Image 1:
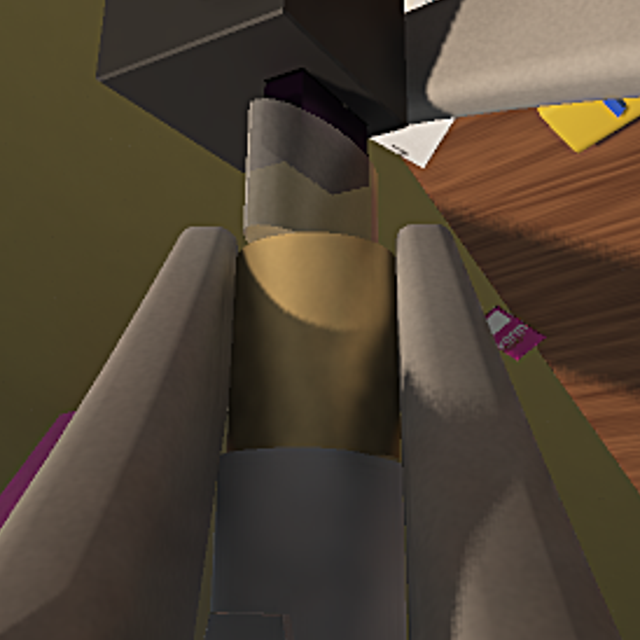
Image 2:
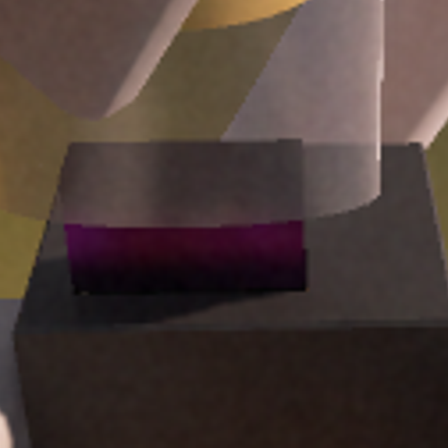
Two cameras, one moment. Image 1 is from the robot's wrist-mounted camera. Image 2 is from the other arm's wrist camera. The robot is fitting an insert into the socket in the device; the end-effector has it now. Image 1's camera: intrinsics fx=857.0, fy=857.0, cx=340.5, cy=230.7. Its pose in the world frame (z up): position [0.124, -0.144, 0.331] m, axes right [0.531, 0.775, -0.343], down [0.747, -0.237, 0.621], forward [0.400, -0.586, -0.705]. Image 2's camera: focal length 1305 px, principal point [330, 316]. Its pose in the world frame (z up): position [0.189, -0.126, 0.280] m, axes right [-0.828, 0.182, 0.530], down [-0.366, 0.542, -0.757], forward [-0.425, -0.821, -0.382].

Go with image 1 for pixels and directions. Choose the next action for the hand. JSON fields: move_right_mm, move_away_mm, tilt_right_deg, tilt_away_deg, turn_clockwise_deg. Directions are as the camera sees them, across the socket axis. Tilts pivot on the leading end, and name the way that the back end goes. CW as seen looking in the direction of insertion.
{"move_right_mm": 0.0, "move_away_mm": -0.1, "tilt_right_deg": 0, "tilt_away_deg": 0, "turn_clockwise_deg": 0}
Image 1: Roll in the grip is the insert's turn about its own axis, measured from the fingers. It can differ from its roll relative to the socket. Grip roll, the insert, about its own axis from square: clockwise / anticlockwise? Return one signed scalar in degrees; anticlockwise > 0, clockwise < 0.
+28
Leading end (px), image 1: [318, 105]
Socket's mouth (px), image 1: [318, 104]
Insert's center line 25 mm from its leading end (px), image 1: [316, 279]
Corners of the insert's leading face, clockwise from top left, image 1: [267, 83], [303, 71], [365, 125], [331, 135]
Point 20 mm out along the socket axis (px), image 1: [316, 240]
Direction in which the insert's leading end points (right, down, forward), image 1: [0.00, -0.93, 0.38]
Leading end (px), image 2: [191, 270]
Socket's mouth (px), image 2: [193, 271]
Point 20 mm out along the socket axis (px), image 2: [175, 18]
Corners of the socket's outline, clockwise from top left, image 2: [83, 252], [307, 249], [308, 291], [72, 295]
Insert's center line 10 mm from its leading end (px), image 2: [183, 150]
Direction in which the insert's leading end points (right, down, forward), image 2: [0.00, 0.83, 0.55]
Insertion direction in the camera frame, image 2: [0.00, 0.83, 0.55]
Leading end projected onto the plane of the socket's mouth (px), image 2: [191, 271]
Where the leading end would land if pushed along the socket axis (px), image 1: [318, 104]
